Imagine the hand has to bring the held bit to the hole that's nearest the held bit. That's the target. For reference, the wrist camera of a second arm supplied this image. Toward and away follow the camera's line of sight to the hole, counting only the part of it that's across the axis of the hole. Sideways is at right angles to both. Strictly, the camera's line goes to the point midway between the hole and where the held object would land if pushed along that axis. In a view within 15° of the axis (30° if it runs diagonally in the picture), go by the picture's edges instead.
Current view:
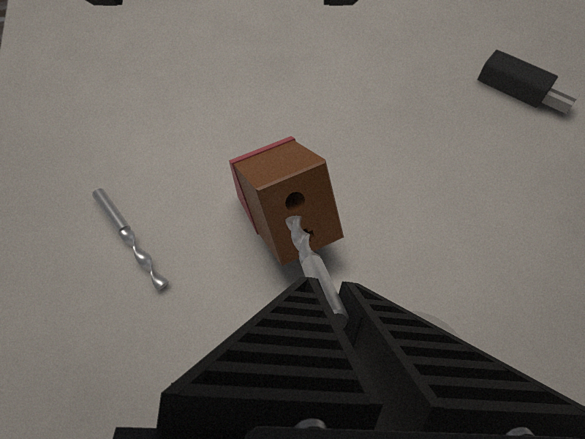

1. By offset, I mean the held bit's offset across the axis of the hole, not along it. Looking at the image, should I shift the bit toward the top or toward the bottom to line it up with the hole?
Shift it toward the top of the image.
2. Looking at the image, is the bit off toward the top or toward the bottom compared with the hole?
It's off toward the bottom of the image.
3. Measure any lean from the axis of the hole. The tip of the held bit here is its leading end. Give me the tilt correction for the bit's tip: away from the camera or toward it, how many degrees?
Toward the camera, 10°
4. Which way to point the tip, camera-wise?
Toward the camera.
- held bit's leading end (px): (293, 219)
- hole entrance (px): (295, 201)
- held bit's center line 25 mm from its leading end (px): (305, 246)
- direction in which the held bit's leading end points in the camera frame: [-0.15, -0.37, 0.92]
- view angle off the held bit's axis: 24 degrees
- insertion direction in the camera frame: [-0.36, -0.39, 0.85]
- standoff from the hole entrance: 7 mm
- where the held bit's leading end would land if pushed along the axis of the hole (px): (286, 212)
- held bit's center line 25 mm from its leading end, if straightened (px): (320, 247)
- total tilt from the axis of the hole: 13 degrees
